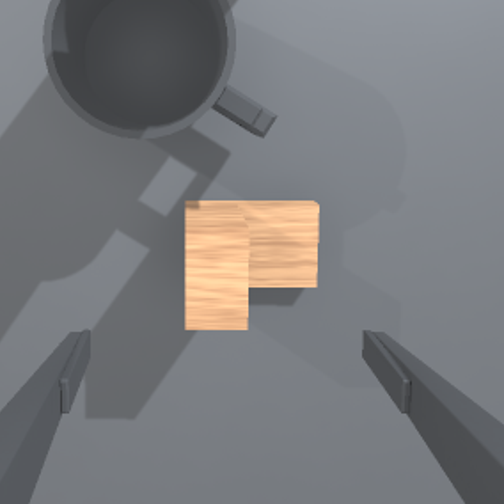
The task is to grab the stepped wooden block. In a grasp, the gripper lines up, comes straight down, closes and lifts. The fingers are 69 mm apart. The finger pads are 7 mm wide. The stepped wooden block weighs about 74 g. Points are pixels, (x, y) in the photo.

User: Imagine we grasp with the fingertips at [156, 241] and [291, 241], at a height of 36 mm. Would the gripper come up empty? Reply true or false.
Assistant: false
